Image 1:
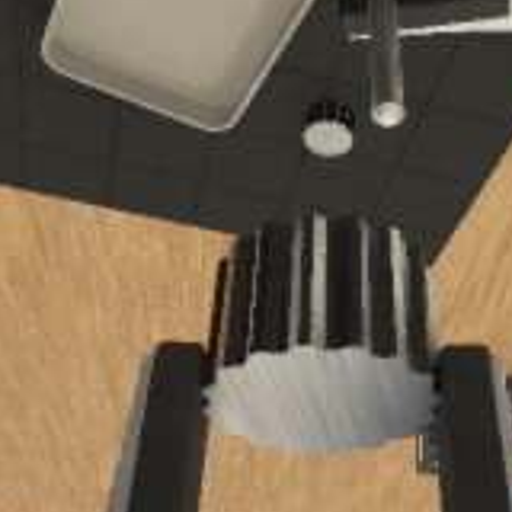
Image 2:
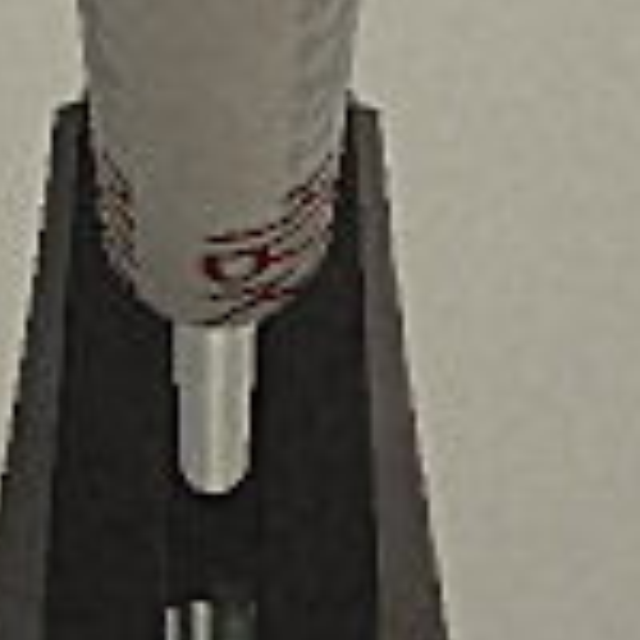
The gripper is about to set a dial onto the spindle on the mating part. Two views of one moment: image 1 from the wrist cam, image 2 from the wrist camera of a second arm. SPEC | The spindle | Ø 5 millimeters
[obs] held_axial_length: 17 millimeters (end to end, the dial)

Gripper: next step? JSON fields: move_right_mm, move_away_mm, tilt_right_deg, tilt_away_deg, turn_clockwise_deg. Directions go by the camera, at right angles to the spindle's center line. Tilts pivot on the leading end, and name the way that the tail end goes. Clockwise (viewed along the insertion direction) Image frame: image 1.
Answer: {"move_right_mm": 9.5, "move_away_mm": -2.3, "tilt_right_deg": 0, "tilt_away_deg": 0, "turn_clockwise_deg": 0}
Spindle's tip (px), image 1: x=388, y=119
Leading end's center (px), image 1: x=324, y=279
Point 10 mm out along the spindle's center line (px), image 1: x=391, y=168
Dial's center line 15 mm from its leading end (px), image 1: x=322, y=387
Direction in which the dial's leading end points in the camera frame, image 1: [-0.01, -0.72, 0.70]
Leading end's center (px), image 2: x=224, y=445
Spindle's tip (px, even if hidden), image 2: x=213, y=461
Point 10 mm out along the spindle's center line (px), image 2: x=213, y=502
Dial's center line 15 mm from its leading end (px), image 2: x=223, y=496
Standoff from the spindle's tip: 27 mm
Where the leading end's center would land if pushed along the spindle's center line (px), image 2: x=227, y=332
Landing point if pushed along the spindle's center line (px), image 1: x=327, y=131
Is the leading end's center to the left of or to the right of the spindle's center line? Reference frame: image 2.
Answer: Right
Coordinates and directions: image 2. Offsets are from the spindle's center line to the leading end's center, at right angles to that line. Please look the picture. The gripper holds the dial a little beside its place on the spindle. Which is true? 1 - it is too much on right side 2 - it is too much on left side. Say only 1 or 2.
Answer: 1
